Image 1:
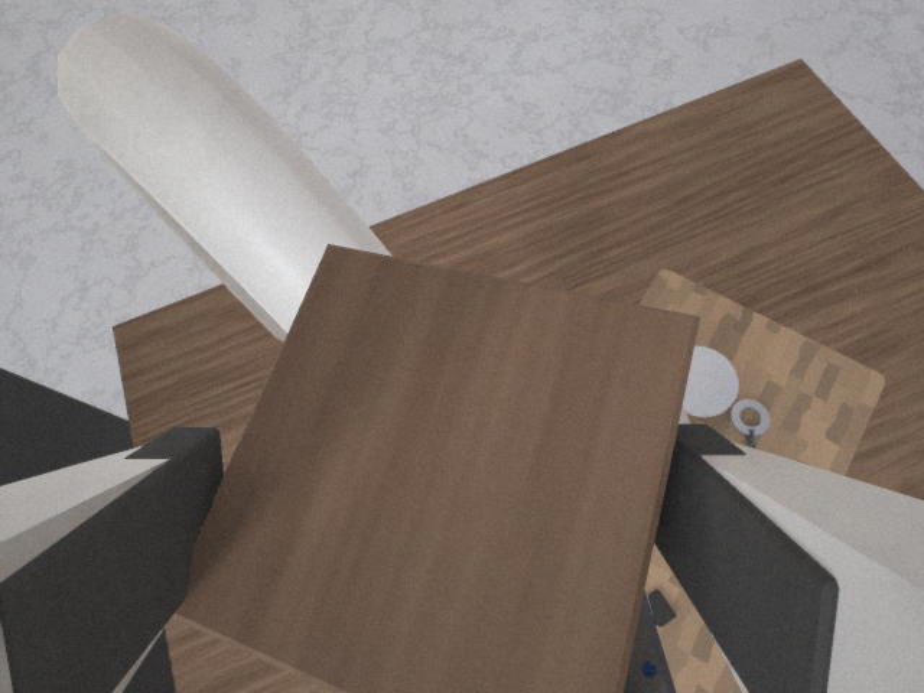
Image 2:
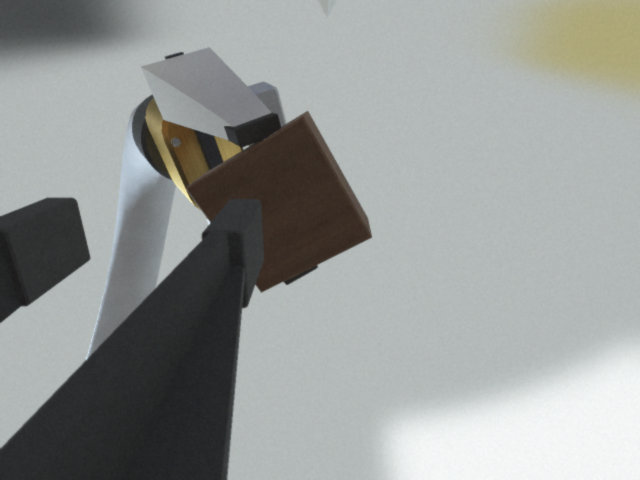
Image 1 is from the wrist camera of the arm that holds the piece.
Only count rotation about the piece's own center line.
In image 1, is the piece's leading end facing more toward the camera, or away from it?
Away
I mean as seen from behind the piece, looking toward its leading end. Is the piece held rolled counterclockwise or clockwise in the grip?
Clockwise
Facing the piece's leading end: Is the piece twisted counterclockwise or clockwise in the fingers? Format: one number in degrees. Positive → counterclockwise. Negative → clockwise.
19
